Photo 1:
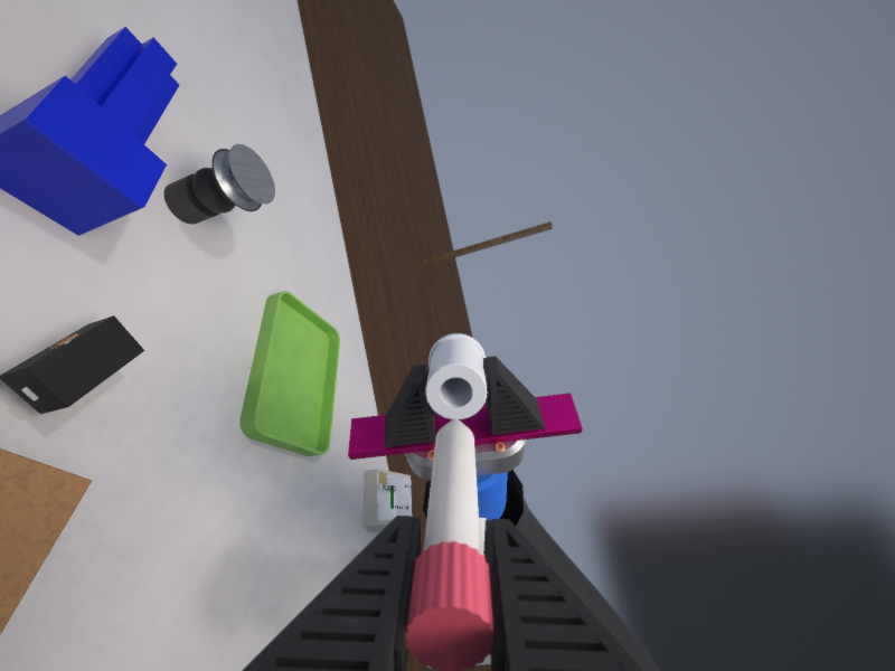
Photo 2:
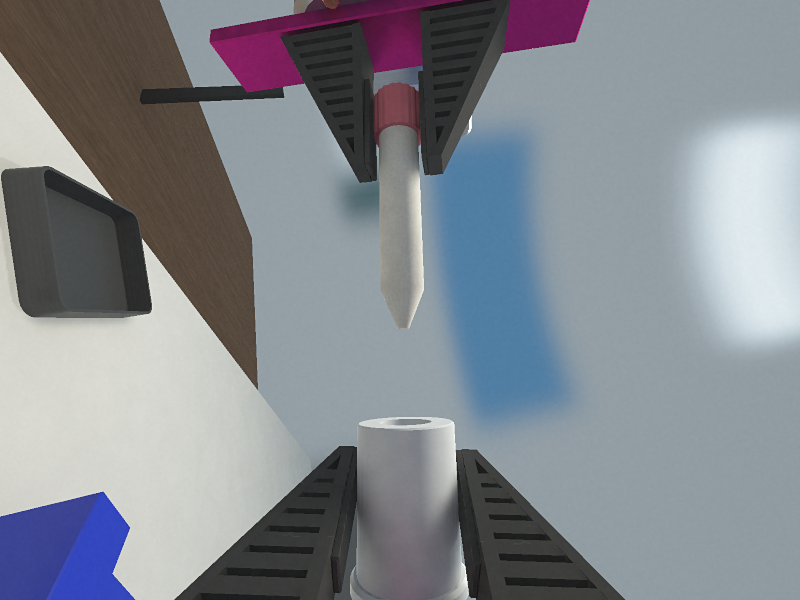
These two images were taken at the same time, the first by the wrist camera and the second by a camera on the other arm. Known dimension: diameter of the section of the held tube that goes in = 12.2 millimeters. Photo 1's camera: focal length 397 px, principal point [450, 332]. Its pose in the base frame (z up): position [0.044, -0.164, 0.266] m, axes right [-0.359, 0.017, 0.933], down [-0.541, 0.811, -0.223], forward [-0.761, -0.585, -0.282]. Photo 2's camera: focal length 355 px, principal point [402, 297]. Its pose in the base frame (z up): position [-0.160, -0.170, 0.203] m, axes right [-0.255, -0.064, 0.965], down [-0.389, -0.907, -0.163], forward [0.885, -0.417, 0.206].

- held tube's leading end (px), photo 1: [455, 422]
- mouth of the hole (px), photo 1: [456, 392]
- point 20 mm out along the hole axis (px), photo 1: [455, 417]
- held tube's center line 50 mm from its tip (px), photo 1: [452, 536]
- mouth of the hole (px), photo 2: [405, 421]
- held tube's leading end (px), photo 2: [403, 328]
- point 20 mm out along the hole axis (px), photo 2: [403, 343]
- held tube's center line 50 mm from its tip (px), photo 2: [399, 164]
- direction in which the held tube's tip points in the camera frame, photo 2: [0.02, 0.98, -0.22]
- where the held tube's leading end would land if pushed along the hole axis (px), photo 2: [405, 421]
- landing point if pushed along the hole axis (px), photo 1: [456, 392]

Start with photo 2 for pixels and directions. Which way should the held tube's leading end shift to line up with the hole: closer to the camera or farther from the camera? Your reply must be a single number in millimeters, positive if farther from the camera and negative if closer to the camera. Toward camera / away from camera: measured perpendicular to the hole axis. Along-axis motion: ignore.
-0.1

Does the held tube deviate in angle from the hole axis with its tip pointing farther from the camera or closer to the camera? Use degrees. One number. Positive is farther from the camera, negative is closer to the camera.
0

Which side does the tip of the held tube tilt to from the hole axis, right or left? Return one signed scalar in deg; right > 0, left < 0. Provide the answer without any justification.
0

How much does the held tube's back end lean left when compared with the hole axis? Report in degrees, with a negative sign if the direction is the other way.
0
